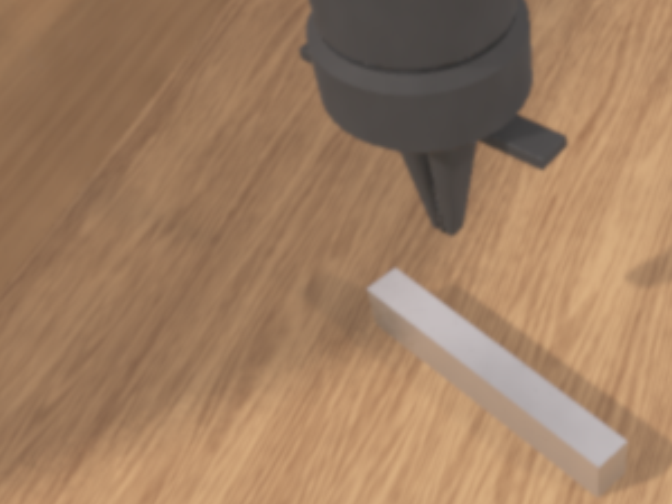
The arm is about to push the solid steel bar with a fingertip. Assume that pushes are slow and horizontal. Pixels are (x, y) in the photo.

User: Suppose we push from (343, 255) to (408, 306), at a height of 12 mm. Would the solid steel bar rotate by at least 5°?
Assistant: No.
